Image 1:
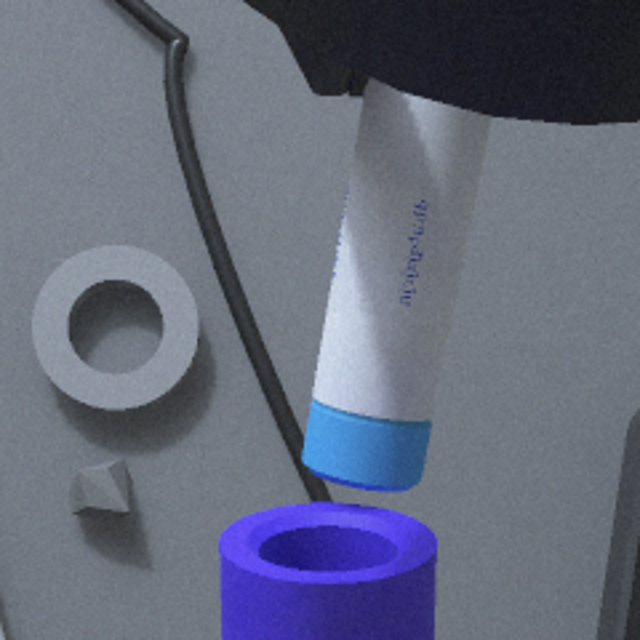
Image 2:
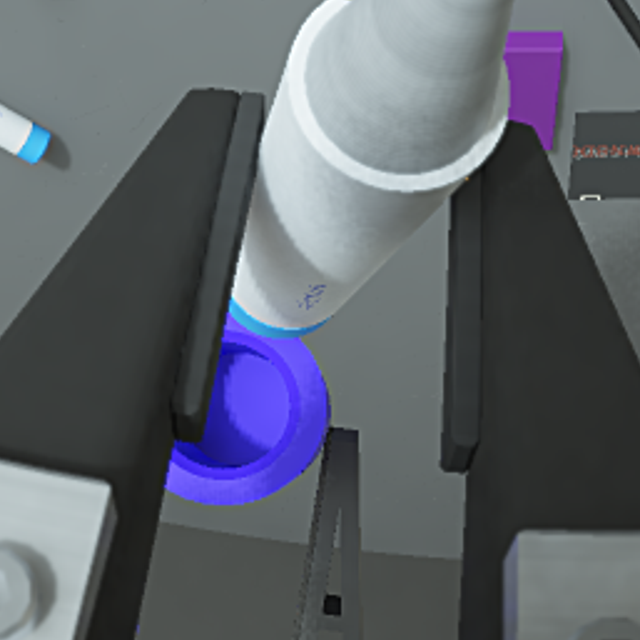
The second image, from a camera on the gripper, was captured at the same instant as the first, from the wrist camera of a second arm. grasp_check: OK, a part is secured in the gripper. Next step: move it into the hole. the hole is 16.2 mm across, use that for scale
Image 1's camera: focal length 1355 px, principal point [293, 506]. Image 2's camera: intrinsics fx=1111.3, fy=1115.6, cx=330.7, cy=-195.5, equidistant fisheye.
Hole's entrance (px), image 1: [327, 540]
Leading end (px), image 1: [360, 476]
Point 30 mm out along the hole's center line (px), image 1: [328, 280]
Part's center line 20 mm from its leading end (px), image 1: [388, 319]
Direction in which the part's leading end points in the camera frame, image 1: [-0.16, 0.95, 0.26]
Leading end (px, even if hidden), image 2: [280, 279]
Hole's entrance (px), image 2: [221, 404]
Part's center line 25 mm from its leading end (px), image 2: [310, 231]
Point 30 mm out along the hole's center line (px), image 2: [186, 395]
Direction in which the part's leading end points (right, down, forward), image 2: [-0.16, 0.58, 0.80]
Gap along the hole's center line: 2.0 mm
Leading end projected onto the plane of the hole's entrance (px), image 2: [281, 281]
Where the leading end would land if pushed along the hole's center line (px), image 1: [359, 491]
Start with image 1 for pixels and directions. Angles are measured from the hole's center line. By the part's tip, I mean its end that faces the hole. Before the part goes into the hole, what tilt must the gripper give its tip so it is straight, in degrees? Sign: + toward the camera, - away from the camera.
-5.5°
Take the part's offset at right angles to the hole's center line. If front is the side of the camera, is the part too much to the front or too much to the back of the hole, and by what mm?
Too much to the back, 16.7 mm.
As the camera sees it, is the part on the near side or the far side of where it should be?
the far side
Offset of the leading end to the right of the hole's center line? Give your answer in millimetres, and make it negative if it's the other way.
3.8
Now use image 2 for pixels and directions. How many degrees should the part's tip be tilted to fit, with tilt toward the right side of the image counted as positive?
10.5°
